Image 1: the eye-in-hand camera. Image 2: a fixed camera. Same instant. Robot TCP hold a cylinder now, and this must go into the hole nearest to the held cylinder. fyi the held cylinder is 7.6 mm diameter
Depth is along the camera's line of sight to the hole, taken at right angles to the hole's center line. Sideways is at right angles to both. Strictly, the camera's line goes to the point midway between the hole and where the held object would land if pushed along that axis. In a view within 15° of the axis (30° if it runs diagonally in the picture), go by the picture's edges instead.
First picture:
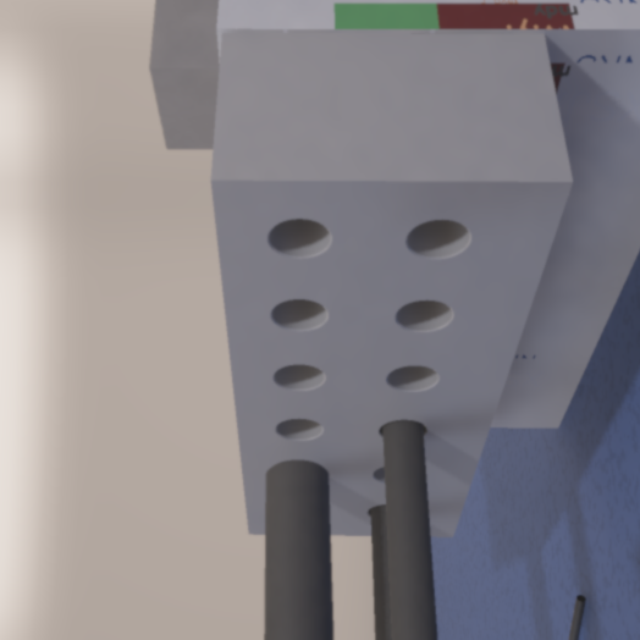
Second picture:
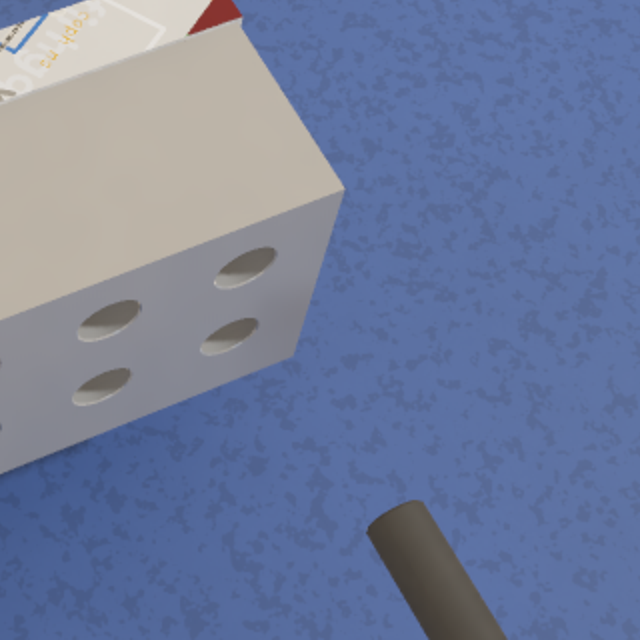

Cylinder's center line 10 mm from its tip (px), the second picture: [440, 594]

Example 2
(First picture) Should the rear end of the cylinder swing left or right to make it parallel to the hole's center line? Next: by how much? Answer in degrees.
Left, 1°

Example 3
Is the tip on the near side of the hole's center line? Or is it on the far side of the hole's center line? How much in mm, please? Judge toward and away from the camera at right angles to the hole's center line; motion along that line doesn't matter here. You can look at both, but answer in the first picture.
Near side, 0.3 mm
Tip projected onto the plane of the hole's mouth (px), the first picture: [299, 237]
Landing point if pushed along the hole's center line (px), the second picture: [248, 267]
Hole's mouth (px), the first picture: [299, 239]
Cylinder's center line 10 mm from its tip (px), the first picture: [298, 553]
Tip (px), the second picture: [393, 515]
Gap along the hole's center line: 35.5 mm
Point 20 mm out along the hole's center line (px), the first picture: [298, 362]
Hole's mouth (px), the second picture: [246, 268]
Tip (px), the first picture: [297, 472]
